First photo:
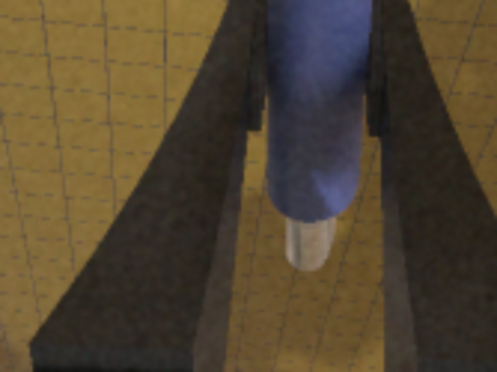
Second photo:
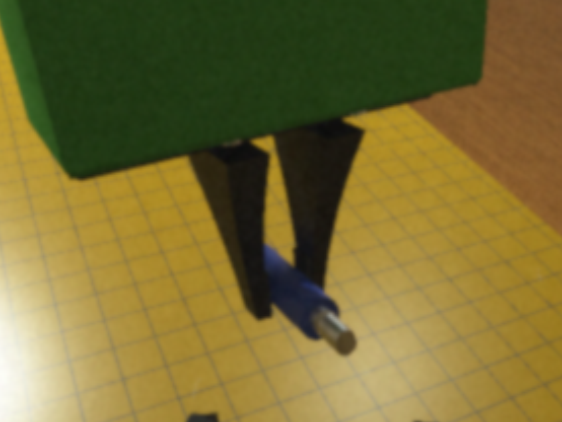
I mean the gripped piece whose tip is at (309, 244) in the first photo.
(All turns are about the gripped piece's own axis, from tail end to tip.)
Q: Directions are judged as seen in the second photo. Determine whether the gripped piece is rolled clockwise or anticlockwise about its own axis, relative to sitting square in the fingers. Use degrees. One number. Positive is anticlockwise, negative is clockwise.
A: 16

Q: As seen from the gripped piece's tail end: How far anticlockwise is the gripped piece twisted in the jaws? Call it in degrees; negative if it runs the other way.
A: -16
